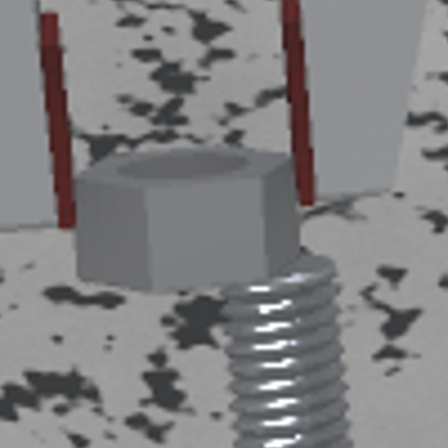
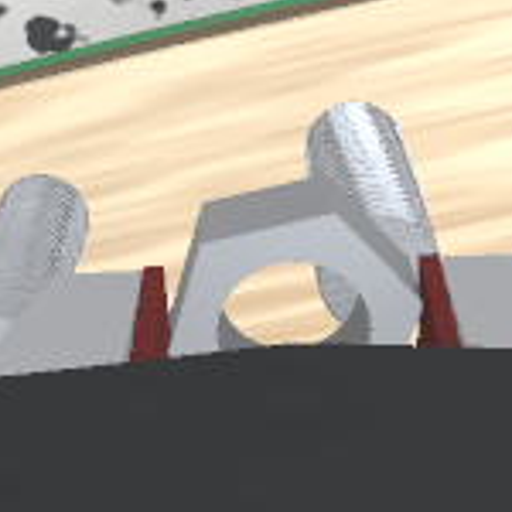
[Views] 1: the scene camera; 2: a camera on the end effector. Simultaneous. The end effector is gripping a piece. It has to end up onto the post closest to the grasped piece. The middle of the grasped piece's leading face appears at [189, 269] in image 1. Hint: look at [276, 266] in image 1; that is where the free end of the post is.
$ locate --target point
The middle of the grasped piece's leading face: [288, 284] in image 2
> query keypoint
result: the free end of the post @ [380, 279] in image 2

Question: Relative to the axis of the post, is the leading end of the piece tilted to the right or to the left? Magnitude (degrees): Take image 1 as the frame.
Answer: Left, 2°
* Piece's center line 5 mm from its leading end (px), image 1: [185, 209]
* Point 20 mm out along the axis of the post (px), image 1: [254, 21]
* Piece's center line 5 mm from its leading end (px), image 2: [291, 312]
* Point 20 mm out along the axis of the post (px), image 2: [406, 407]
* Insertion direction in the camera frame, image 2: [-0.03, -0.39, 0.92]
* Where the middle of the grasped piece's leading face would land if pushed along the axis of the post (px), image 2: [288, 282]
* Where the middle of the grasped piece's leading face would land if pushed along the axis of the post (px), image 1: [190, 274]
